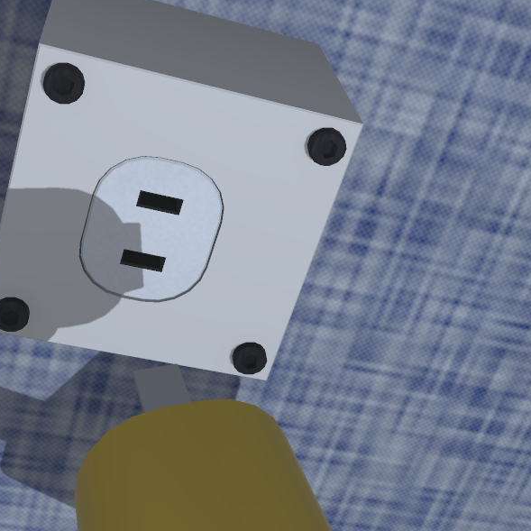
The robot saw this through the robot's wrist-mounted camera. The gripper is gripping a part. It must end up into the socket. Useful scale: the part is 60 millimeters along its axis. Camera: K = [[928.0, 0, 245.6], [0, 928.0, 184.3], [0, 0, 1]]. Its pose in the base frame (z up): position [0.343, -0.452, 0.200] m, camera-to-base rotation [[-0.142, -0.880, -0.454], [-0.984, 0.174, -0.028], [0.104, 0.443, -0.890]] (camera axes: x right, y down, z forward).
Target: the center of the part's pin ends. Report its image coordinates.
[157, 406]

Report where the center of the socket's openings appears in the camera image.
[151, 232]

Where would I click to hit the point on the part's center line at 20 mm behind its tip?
[187, 503]

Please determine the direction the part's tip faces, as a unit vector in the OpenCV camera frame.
[-0.27, -0.40, 0.88]

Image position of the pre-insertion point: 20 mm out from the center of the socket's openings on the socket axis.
[152, 290]

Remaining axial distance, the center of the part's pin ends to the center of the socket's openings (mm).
46 mm

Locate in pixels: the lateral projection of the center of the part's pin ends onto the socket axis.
[155, 389]

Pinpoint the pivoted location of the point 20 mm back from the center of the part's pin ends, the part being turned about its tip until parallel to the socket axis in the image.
[160, 511]

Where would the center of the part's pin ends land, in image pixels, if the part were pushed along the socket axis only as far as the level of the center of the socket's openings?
[152, 246]

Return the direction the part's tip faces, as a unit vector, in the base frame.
[-0.01, 0.17, -0.98]

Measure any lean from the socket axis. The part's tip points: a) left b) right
a

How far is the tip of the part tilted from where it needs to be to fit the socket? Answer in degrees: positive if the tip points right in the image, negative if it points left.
-10°

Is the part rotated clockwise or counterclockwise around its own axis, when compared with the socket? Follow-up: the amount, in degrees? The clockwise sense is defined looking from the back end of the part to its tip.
Counterclockwise, 17°

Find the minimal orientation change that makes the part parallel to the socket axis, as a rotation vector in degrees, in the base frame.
[-10, -1, 0]

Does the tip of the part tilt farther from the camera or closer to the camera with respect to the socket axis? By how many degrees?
Farther, 2°

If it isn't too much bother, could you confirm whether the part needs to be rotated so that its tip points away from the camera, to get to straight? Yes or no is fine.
No

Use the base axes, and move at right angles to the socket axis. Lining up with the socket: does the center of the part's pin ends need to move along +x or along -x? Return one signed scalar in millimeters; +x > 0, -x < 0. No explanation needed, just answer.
3

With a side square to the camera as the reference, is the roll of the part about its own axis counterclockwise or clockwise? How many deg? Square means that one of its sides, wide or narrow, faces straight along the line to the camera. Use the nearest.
Clockwise, 11°

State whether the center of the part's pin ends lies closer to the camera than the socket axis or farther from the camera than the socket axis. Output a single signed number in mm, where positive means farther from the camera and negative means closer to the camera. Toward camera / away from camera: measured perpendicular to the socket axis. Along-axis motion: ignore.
3

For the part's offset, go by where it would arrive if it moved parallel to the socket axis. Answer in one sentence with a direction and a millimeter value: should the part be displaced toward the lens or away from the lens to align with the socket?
It should be displaced 3 mm toward the lens.
